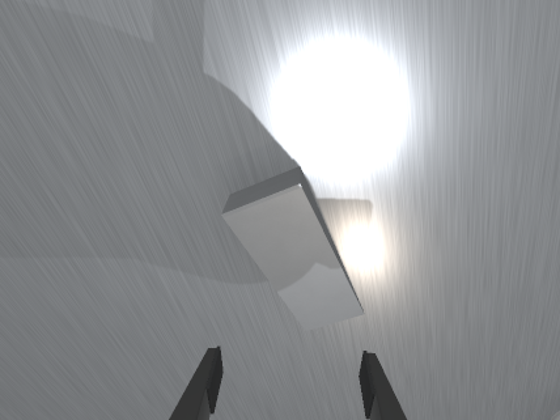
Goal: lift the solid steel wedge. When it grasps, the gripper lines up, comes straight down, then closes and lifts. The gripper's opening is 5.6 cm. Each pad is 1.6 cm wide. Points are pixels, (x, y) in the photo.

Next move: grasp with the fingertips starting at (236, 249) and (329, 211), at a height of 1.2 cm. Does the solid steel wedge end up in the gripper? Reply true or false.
true
